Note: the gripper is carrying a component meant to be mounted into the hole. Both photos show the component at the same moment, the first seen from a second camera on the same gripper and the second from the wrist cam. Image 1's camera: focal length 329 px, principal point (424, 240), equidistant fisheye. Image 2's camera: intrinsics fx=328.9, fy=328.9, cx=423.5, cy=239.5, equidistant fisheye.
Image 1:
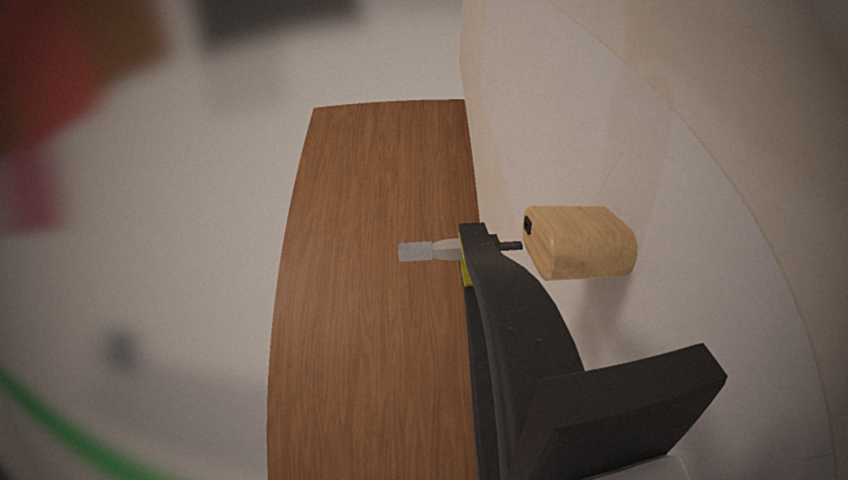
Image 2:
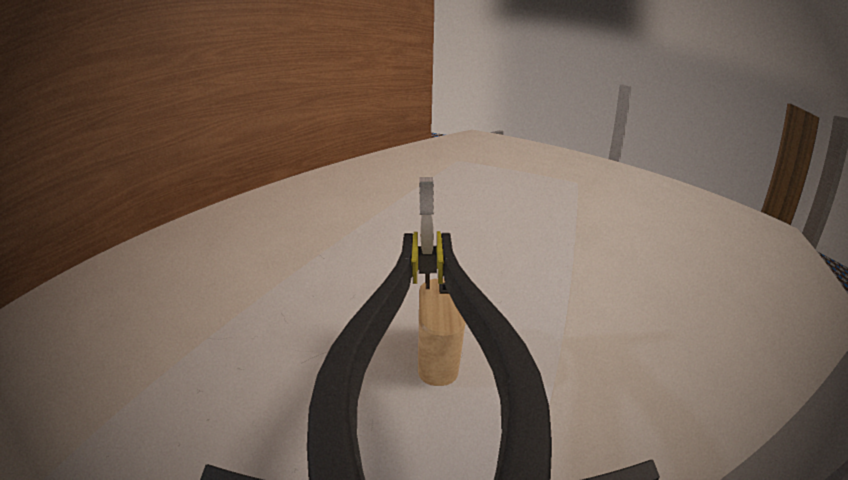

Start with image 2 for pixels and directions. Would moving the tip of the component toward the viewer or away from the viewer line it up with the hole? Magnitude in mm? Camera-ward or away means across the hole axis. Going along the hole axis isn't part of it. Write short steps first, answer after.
Image 2: tip at (427, 286), hole at (445, 287)
Image 1: tip at (521, 245), hole at (526, 225)
Let g be the gap along the axis, d the offset away from image 2's camera, and s the offset to the right in image 2
s ≈ -9.2 mm
In image 2 it looks -0.5 mm out along the axis: 0.8 g + 0.6 d + 0.02 s = -0.5
In image 1 it looks 9.4 mm across the axis (down is positive): -0.48 d - 0.88 s = 9.4
Solving: g = 1.6 mm, d = -2.7 mm
Answer: 2.7 mm away
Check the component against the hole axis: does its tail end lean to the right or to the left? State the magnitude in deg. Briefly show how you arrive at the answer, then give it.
Tip at (427, 286)
50 mm back along its center line: (426, 196)
If it were straight, that would be at (430, 196)
The difference has a component of 3.9 px to the left
At about 2.26 px/mm, that's 3.9 / 2.26 = 1.7 mm
Its tail end leans asin(1.7 / 50) = 2° that way, so its tip points to the right
Answer: 2° left
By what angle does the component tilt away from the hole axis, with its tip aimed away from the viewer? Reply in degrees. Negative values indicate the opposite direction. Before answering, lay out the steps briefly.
If it were straight, the component would be seen about 53° from end-on
It's seen about 53° from end-on
Its tail end leans 53 - 53 = 0°
Answer: 0
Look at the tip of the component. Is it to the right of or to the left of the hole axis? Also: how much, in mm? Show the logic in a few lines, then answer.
Tip at (427, 286), hole at (445, 287)
Gap along the axis ≈ 1.7 mm
Pushed straight in, it lands at (427, 289)
Its miss has a component of 17.6 px to the left
Scale that way ≈ 1.91 px/mm
Offset = 17.6 / 1.91 = 9.2 mm
Answer: 9.2 mm left
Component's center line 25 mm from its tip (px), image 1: (469, 248)
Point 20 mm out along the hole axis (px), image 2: (447, 254)
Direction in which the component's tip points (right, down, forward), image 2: [0.02, 0.87, 0.49]
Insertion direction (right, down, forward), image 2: [-0.02, 0.87, 0.48]
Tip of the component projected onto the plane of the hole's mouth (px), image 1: (525, 245)
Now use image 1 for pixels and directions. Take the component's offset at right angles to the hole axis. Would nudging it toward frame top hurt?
No
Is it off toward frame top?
No
